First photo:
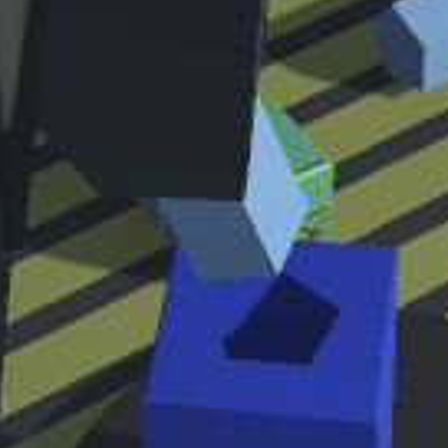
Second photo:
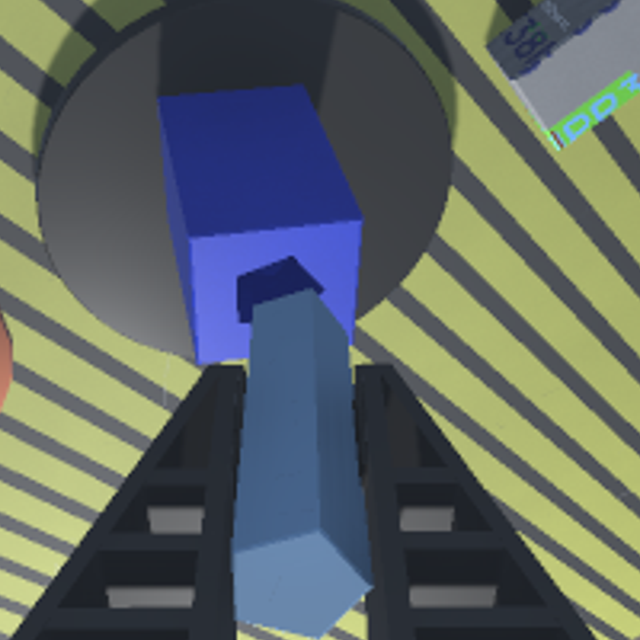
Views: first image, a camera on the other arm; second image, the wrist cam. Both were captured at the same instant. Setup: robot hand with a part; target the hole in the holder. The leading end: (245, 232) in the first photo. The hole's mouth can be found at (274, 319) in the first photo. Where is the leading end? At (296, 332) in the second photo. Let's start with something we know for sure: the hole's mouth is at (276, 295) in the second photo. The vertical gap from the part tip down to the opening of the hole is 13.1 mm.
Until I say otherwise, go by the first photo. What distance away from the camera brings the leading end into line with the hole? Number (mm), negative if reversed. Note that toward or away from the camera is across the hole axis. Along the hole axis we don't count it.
-0.8
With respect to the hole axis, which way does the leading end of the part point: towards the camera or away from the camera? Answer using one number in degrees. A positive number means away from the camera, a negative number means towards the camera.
10
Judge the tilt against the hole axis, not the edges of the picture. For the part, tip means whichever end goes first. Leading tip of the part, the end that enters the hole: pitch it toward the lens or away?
Toward the lens
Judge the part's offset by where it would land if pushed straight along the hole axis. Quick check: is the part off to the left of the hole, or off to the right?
It's off to the left.
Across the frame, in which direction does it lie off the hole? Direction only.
left
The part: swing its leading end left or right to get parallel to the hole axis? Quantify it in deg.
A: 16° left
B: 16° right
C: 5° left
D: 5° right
A
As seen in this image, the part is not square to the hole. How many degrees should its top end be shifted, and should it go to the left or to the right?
16 degrees, to the right
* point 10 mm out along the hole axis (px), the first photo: (274, 257)
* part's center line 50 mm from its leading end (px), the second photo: (295, 550)
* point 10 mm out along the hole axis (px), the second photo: (289, 335)
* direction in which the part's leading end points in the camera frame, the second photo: [0.01, -0.50, 0.87]
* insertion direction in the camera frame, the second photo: [-0.20, -0.68, 0.71]
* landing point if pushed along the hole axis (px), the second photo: (278, 278)
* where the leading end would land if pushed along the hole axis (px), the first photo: (246, 315)
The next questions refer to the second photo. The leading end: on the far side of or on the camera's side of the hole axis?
camera's side
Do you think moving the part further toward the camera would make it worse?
Yes
